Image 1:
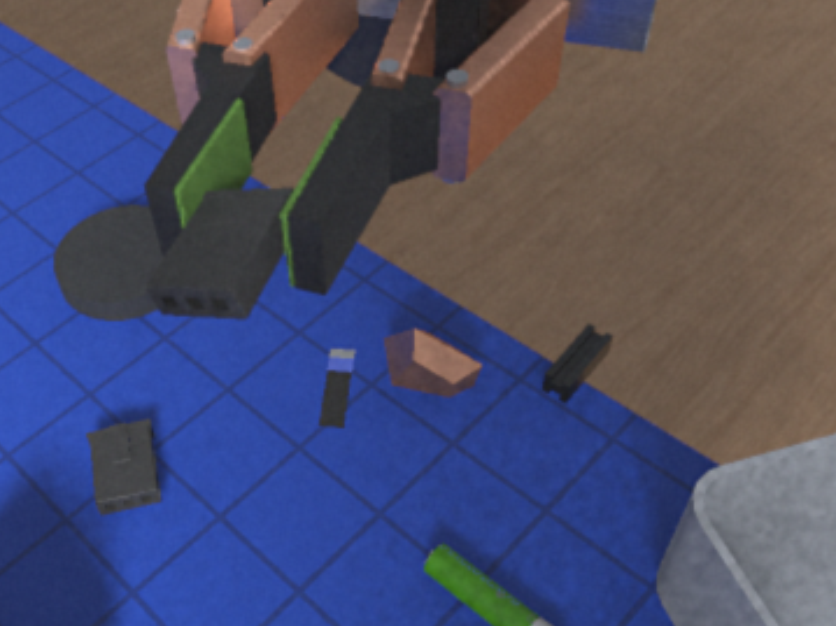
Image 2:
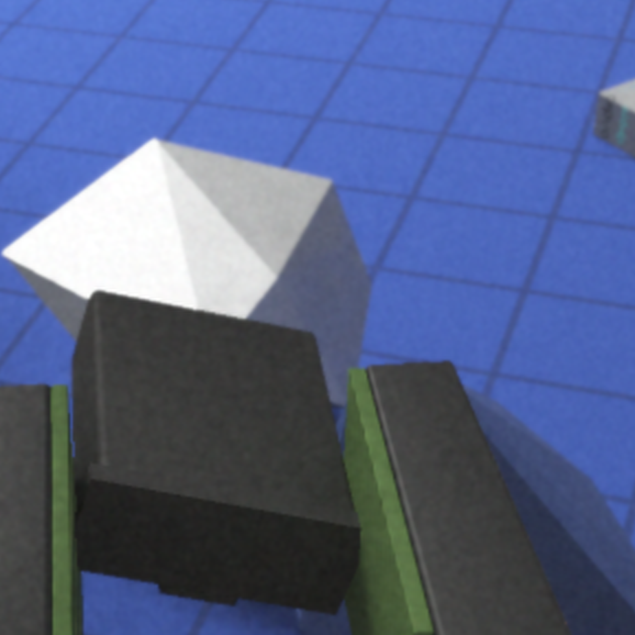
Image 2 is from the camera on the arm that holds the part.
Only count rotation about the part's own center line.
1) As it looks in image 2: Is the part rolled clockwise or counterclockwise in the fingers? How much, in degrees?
Clockwise, 17 deg

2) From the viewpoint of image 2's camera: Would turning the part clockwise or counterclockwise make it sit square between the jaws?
Counterclockwise

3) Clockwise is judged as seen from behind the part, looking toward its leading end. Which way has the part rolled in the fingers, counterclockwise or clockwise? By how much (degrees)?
Clockwise, 17 deg
